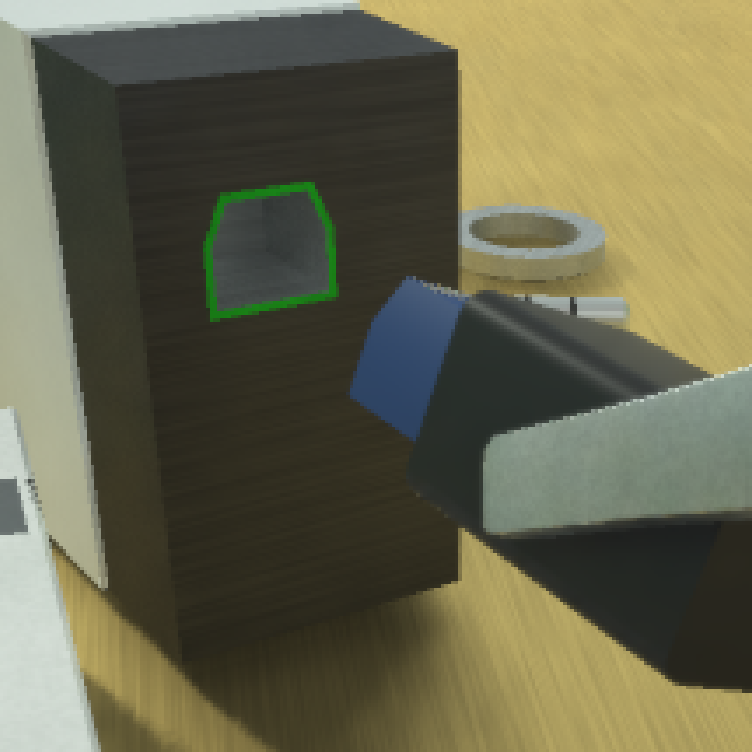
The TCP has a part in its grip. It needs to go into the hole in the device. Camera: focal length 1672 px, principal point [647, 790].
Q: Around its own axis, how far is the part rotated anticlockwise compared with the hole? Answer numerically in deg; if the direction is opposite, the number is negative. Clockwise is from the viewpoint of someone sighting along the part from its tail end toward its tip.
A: -23
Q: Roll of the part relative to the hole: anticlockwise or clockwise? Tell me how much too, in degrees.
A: Clockwise, 23°
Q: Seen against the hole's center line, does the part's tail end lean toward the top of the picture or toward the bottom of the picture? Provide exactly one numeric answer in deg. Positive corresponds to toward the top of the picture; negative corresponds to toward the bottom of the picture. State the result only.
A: 0
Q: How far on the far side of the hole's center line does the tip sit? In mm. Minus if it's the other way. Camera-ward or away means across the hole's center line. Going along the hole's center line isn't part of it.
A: -8.5
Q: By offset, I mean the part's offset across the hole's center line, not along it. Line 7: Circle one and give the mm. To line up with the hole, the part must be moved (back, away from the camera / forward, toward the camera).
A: Back, away from the camera, 8.5 mm
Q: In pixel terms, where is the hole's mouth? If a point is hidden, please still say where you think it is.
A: [270, 249]
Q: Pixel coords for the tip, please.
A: [428, 349]
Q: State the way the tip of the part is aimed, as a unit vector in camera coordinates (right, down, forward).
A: [-0.61, -0.50, 0.62]
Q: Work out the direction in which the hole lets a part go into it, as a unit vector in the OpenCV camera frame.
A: [-0.61, -0.50, 0.62]
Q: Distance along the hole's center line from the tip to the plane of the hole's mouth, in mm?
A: 41.9 mm
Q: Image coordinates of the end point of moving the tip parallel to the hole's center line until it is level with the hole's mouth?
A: [205, 208]
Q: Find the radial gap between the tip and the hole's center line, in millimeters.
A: 8.5 mm
